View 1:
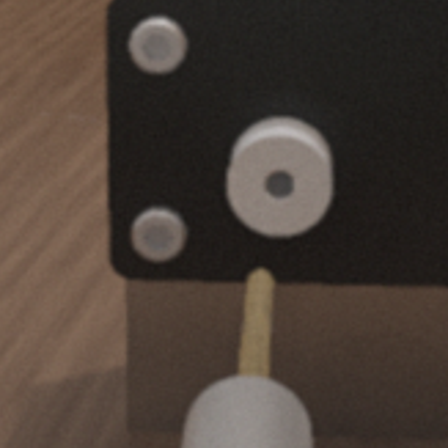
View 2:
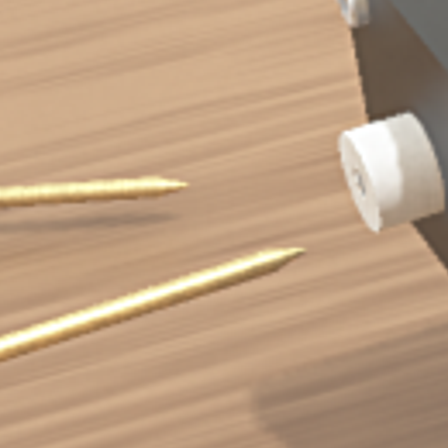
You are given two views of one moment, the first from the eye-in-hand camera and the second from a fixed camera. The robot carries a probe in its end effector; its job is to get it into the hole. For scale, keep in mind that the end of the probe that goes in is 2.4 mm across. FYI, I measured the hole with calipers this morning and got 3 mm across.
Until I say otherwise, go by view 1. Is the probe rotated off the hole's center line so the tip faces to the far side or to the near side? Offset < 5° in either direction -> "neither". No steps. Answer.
neither
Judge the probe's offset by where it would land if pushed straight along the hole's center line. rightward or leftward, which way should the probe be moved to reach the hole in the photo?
rightward
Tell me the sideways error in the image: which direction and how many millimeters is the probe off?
Left, 0.8 mm
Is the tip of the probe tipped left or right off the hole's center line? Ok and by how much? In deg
left, 1°
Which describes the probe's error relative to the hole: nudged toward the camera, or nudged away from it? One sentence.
It's nudged away from the camera.
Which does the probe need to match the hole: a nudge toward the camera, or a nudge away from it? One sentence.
It needs a nudge toward the camera.
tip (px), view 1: [261, 270]
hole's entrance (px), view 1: [279, 185]
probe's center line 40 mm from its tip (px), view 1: [247, 443]
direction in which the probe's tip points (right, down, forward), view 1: [0.04, -0.24, 0.97]
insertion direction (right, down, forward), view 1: [0.05, -0.24, 0.97]
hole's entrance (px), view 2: [359, 182]
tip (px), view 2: [305, 249]
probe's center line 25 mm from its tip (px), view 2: [65, 328]
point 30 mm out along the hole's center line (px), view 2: [68, 274]
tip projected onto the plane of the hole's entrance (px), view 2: [365, 230]
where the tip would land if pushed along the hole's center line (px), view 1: [263, 249]
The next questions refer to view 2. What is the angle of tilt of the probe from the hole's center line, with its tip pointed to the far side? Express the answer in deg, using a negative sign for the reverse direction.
+1
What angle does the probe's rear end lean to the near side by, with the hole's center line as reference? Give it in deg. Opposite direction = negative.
+1
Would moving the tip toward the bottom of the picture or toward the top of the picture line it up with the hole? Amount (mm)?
up, 4.8 mm
